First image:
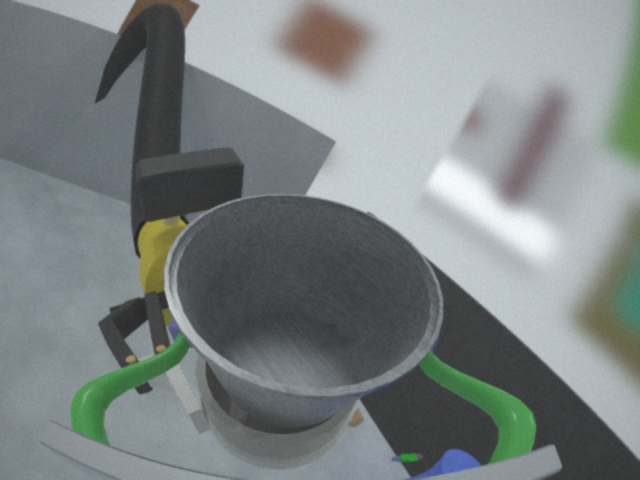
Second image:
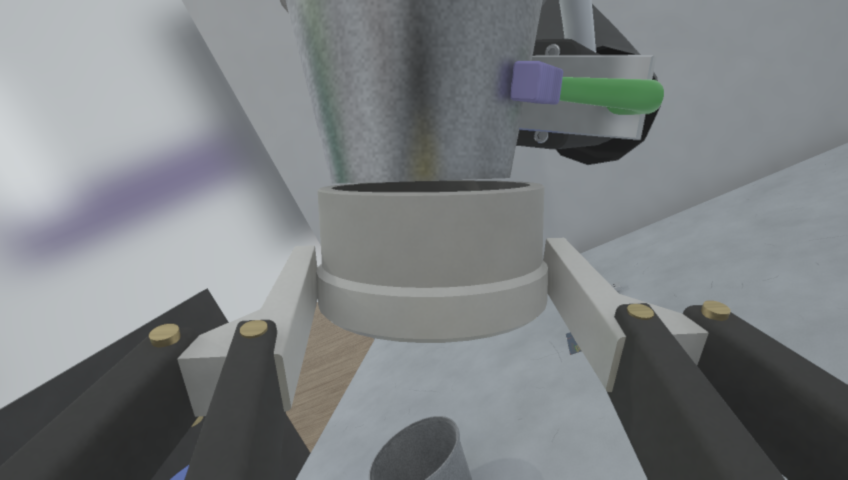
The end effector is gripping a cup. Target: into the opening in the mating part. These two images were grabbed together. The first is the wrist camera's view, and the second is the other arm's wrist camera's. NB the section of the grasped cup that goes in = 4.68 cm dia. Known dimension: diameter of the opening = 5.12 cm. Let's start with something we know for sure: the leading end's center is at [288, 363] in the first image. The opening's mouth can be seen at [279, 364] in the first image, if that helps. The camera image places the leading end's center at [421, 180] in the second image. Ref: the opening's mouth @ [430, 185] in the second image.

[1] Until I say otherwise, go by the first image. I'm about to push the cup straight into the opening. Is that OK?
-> Not yet. Tilt the cup's tail end 2° to the left, pivoting on its leading end. Move the cup 2.9 mm to the left. Then push it straight in.

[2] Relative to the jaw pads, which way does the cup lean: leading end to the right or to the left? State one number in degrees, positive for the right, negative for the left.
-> -9
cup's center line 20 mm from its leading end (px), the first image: [295, 329]
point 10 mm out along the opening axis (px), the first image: [281, 348]
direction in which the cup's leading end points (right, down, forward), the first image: [-0.18, 0.80, 0.57]
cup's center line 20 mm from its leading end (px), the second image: [418, 103]
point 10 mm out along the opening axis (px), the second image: [429, 146]
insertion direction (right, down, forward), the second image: [0.02, 0.98, 0.17]
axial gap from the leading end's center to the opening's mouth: 1.2 mm
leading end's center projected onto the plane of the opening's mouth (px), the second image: [421, 185]
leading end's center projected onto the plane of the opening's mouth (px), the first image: [288, 365]

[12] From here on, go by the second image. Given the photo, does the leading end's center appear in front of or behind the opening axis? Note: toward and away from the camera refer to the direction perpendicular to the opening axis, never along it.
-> behind

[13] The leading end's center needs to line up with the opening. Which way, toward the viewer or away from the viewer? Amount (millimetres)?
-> toward, 1.6 mm

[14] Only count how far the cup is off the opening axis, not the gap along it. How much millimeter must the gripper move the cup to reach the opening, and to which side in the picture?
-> 2.5 mm to the right

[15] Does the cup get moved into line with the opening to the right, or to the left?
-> right
